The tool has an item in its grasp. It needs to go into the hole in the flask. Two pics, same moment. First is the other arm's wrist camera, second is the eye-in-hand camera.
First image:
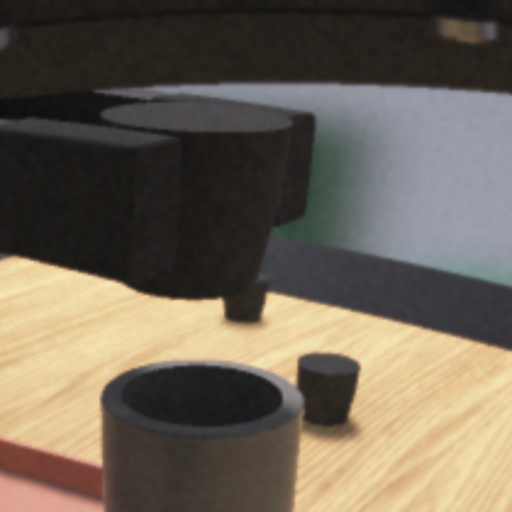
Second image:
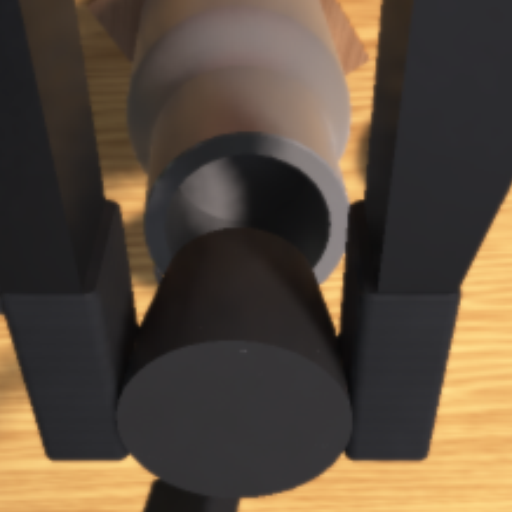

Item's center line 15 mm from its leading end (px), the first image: [192, 183]
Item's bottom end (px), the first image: [187, 276]
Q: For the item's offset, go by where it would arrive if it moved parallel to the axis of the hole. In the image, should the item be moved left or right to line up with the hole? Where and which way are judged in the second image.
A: Right
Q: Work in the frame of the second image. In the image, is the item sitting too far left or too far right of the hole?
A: Left
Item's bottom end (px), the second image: [240, 291]
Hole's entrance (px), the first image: [202, 393]
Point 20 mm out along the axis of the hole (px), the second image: [253, 304]
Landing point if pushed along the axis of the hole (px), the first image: [183, 393]
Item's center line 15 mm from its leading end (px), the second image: [237, 365]
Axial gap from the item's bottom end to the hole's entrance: 19.9 mm
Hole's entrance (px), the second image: [248, 230]
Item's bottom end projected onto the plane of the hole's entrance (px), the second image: [236, 218]
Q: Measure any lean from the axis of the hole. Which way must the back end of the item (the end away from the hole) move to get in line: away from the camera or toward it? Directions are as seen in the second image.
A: Toward it
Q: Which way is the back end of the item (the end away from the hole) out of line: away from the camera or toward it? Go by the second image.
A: Away from the camera
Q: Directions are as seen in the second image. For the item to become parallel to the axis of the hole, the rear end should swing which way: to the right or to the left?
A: Right
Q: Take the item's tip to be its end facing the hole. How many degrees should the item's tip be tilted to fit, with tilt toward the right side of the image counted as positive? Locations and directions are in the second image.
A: -4°
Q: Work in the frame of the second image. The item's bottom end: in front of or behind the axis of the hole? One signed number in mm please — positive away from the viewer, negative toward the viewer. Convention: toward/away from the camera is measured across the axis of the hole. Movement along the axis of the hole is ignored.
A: -2.5
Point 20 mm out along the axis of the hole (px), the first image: [207, 275]
